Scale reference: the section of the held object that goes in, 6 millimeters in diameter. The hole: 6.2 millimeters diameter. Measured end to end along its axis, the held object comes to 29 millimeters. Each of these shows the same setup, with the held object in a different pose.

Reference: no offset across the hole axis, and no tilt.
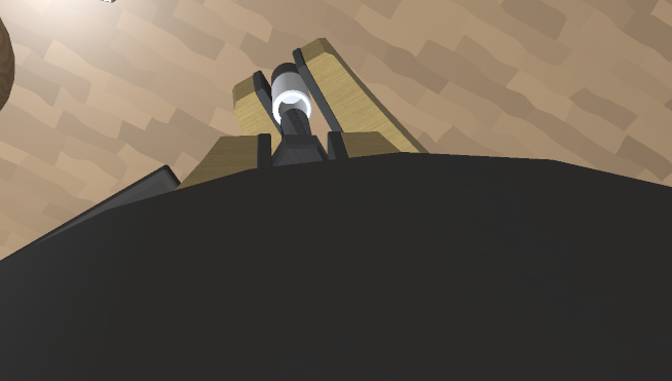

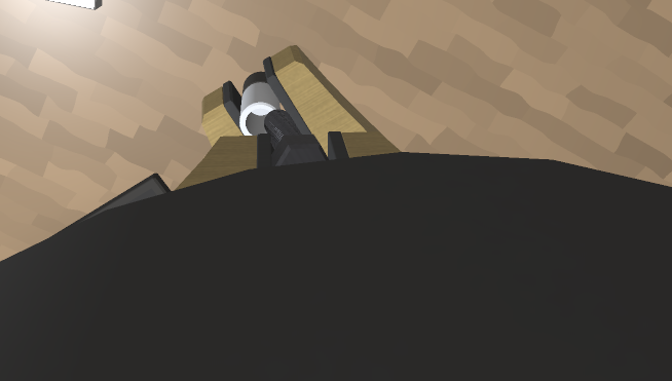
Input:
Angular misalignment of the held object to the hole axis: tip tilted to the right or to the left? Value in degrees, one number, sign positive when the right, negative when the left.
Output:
-8
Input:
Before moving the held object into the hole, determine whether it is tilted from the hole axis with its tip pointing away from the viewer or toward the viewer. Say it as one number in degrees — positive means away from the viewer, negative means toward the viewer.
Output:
0
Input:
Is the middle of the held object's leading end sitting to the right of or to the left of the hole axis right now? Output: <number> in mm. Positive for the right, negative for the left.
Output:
3.5
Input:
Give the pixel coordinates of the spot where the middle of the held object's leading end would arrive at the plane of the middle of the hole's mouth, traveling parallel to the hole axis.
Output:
(277, 121)

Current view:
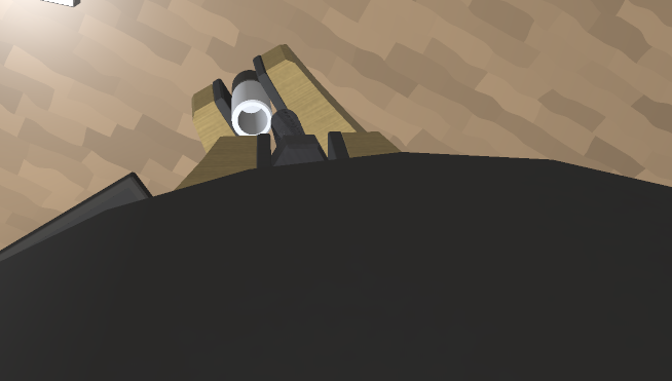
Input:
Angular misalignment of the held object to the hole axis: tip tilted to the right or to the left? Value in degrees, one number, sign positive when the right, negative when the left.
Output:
-2
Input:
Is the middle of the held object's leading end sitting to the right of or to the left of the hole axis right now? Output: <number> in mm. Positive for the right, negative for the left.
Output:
6.4
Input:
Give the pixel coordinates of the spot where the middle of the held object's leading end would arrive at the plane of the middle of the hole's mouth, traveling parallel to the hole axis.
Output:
(283, 118)

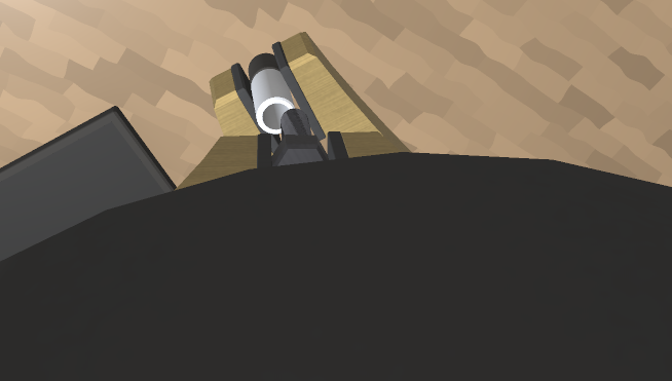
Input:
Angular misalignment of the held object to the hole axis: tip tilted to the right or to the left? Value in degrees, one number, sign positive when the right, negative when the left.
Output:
3
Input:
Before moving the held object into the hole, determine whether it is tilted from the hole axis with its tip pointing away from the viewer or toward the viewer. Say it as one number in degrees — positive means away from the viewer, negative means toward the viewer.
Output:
9
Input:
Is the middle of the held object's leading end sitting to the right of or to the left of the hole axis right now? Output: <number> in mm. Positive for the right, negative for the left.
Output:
3.3
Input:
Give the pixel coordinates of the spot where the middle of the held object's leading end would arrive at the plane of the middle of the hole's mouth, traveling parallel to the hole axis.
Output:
(290, 107)

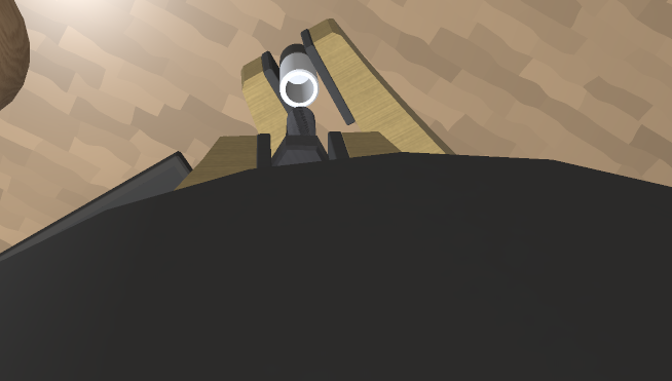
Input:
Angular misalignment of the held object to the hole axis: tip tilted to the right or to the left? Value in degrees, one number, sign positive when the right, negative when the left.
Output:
2
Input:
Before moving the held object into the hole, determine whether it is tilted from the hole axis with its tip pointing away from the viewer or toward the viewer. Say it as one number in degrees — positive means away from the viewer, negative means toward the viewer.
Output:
-1
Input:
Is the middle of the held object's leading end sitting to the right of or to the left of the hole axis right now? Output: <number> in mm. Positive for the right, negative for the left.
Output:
-0.3
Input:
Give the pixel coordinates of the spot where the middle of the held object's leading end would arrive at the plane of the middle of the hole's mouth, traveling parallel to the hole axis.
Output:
(299, 103)

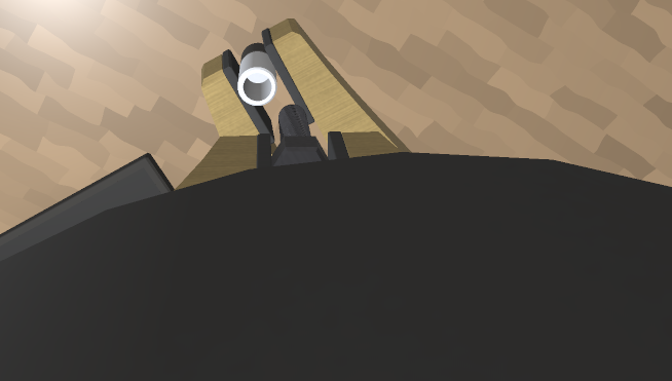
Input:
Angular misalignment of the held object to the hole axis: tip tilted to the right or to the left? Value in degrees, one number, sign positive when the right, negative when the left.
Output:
-1
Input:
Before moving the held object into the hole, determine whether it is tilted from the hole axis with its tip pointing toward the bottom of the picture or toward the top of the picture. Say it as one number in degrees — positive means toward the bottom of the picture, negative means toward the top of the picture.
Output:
-3
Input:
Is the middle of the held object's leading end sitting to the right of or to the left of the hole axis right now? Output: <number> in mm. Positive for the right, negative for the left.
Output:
7.2
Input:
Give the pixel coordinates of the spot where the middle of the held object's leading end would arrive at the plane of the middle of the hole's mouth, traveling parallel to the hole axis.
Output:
(290, 101)

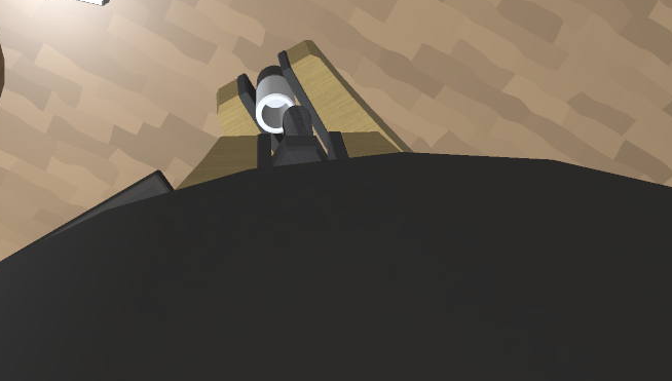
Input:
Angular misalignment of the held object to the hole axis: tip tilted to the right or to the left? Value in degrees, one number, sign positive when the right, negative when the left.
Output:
2
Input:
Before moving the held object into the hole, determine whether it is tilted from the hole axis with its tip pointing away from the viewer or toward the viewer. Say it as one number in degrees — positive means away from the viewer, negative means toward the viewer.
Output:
-2
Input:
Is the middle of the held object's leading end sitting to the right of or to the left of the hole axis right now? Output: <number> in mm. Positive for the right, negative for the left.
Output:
4.1
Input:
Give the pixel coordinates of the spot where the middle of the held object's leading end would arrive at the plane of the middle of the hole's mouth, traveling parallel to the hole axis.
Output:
(296, 113)
